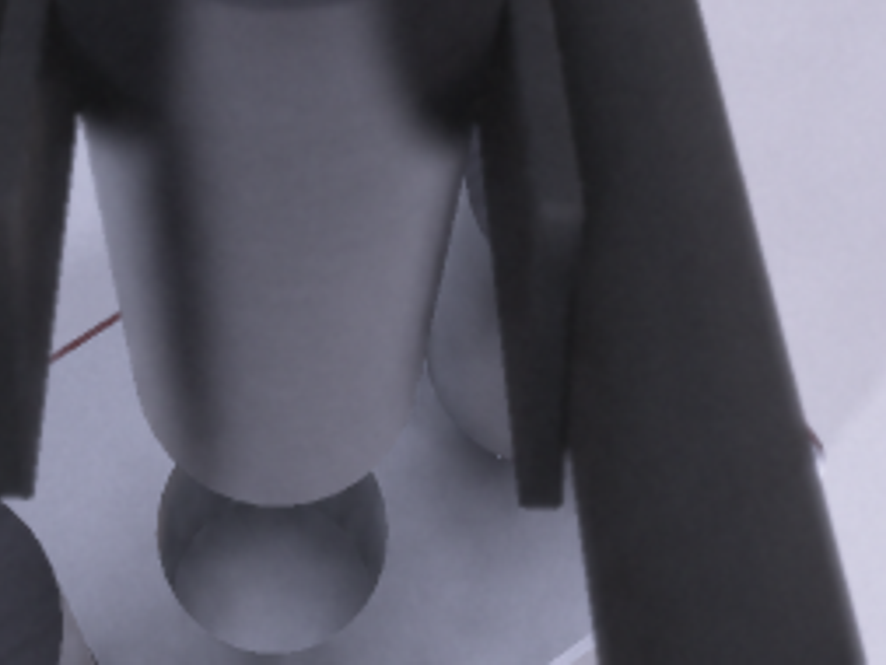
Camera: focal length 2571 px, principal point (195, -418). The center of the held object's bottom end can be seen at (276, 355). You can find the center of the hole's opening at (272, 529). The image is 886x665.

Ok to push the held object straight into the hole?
No. Move the held object 2.4 mm down in the image. Then push it straight in.
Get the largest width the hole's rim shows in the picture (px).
243 px
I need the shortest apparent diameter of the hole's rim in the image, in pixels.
230 px
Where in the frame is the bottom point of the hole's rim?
(273, 653)
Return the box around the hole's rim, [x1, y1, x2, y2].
[157, 410, 387, 652]
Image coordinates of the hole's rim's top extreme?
(270, 410)
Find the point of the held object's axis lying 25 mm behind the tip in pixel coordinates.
(276, 274)
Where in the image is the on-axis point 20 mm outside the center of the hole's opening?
(272, 491)
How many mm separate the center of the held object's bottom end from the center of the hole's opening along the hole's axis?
Hard to tell from nearly end-on: about 60 to 89 mm. A side view would help.
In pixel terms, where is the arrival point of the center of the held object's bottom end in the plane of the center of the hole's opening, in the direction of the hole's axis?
(275, 504)
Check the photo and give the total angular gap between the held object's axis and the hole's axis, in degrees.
0°
